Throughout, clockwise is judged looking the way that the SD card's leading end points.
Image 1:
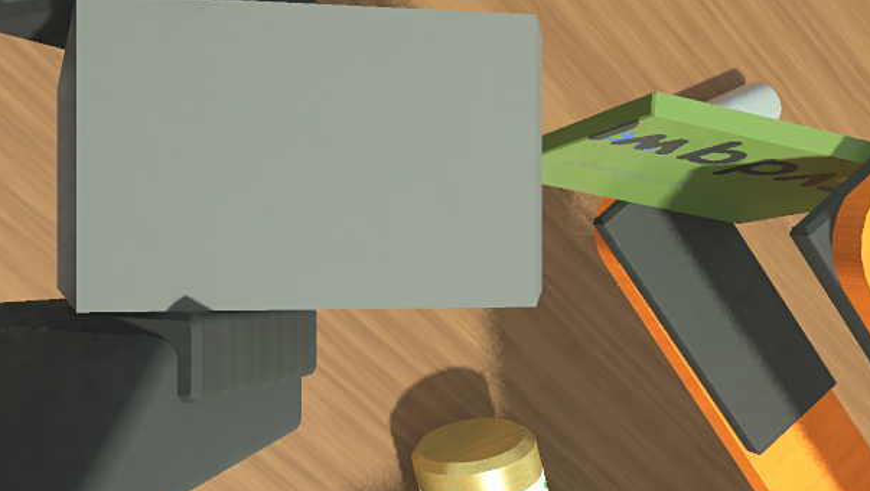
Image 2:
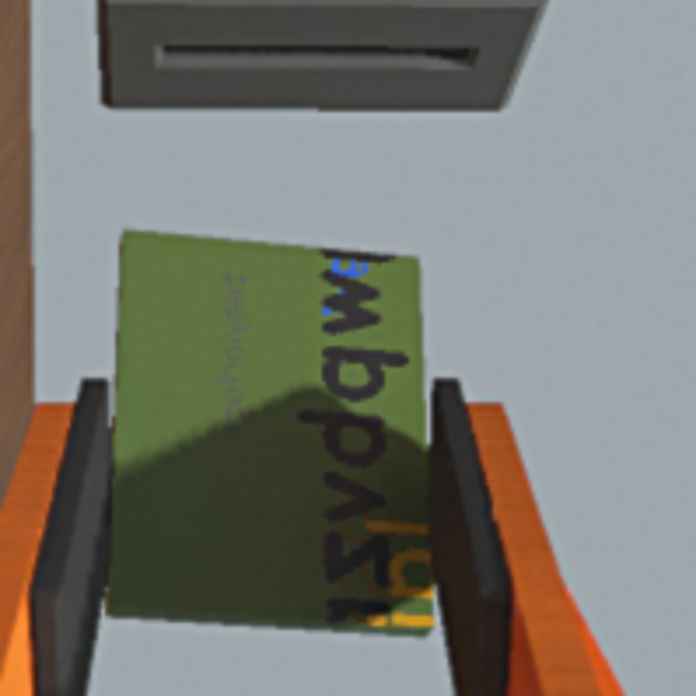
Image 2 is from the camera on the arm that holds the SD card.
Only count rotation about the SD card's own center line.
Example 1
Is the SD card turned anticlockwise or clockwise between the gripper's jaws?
clockwise
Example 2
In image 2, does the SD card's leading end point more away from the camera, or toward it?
away
